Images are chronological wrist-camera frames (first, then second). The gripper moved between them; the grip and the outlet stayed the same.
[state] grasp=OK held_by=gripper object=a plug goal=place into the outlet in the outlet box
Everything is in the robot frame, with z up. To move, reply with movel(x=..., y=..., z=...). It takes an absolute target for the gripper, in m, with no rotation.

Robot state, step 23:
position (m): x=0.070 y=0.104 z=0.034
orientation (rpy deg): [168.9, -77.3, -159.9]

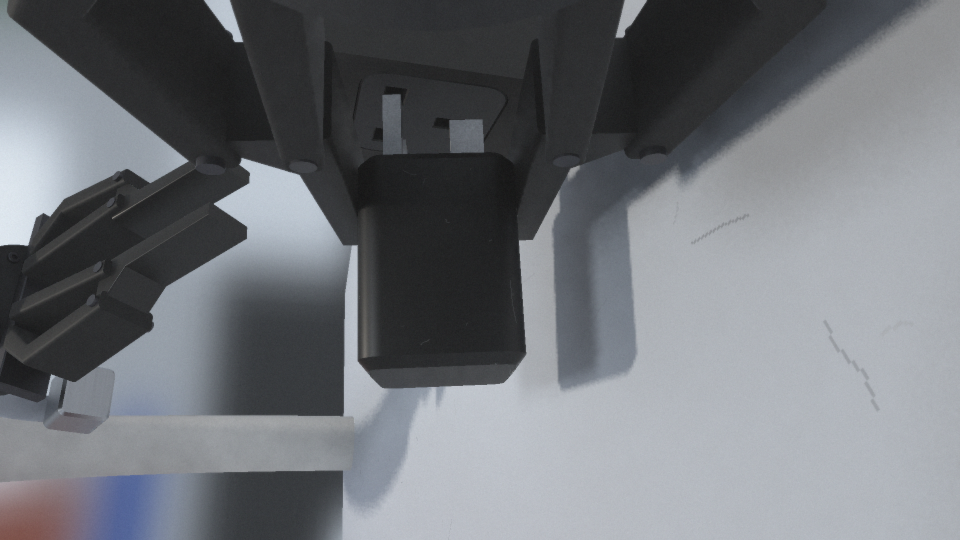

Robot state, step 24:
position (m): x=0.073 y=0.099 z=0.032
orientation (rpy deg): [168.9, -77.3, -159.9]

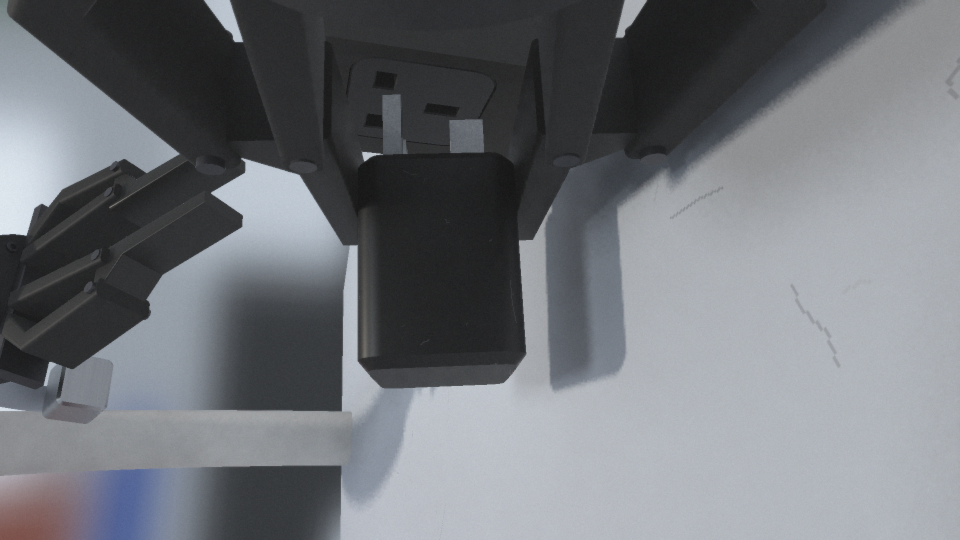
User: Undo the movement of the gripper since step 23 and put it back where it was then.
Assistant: movel(x=0.070, y=0.104, z=0.034)
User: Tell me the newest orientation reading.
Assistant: [168.9, -77.3, -159.9]
